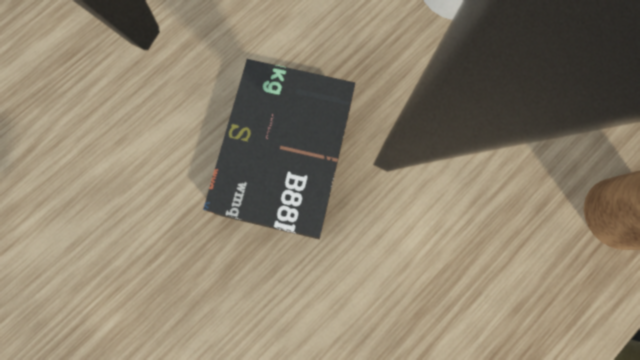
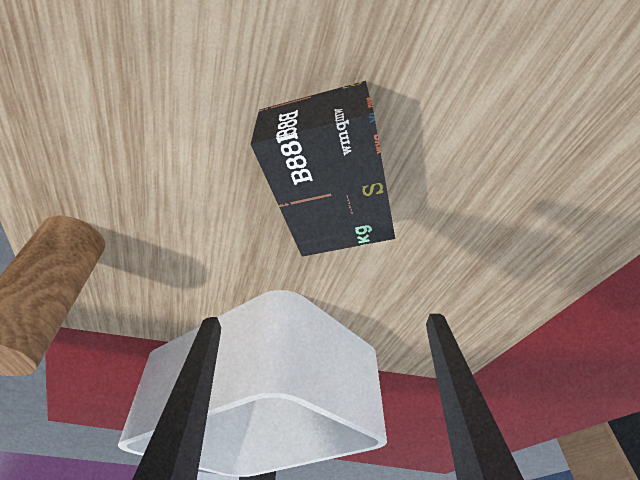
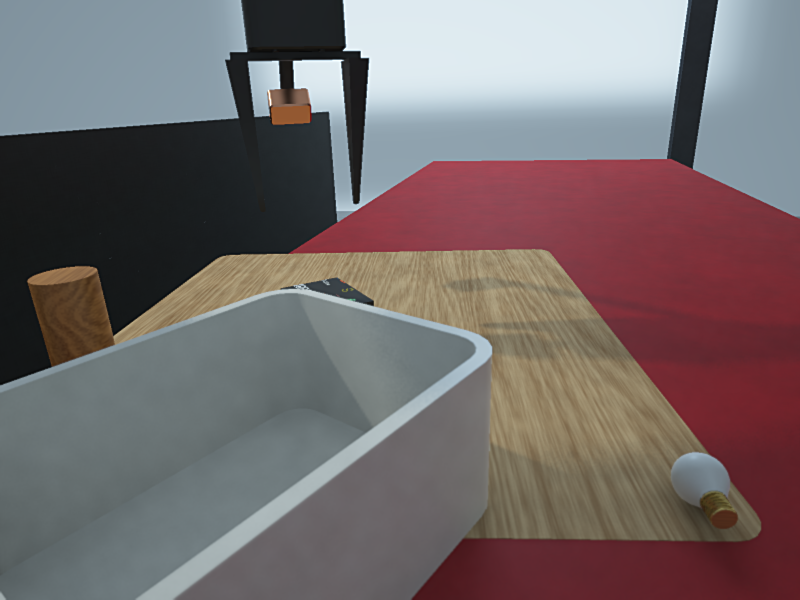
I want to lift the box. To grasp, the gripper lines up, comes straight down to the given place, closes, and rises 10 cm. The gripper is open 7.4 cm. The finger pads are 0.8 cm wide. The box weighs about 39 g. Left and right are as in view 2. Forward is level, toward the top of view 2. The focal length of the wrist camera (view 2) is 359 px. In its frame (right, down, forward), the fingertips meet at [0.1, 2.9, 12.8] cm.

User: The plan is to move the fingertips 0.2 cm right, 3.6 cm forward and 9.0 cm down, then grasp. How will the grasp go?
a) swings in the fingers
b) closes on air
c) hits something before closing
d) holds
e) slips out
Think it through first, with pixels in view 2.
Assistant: Open fingertips: [244, 109] and [405, 106]
Their height above the table: 2.2 cm
Way in: clear.
The fingers overlap it by 1.3 cm from their tips.
They meet a corner or a slope.
That's too steep for friction to hold.
Answer: e

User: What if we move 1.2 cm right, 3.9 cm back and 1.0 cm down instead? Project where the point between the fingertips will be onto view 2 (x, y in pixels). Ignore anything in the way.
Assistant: [348, 347]

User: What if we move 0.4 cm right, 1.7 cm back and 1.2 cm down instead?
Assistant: [332, 317]
